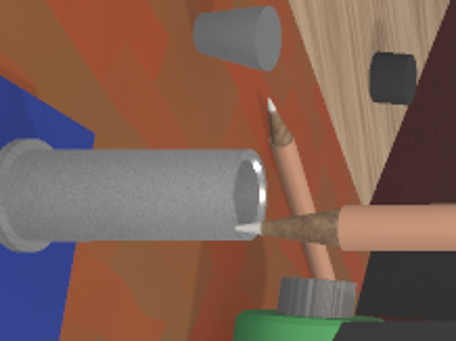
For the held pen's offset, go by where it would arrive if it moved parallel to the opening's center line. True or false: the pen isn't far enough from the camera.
True
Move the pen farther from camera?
Yes
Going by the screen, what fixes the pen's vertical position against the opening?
Bring it higher
